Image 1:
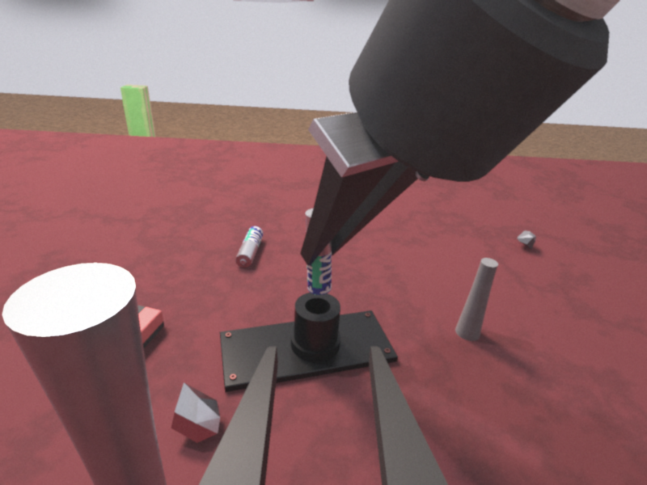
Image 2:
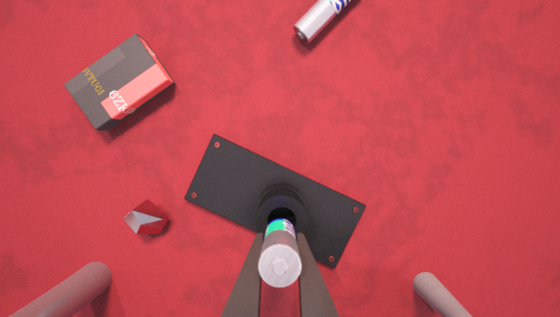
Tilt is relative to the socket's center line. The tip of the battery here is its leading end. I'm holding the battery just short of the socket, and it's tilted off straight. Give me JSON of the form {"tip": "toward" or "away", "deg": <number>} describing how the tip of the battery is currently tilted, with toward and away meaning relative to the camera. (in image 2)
{"tip": "away", "deg": 5}
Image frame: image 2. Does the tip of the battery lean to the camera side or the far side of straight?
It leans to the far side, by 5°.
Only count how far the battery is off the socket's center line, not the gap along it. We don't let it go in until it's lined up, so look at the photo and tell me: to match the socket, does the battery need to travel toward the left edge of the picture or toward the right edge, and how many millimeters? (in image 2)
Toward the right edge, 1 mm
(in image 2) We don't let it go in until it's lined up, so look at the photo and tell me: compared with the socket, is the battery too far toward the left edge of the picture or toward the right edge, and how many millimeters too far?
Toward the left edge, 1 mm
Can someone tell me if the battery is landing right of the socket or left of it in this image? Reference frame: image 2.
It's landing left of it.
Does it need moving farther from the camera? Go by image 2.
No.
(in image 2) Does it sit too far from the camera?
Yes.
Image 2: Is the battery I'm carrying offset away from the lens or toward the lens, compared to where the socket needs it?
It's offset away from the lens.
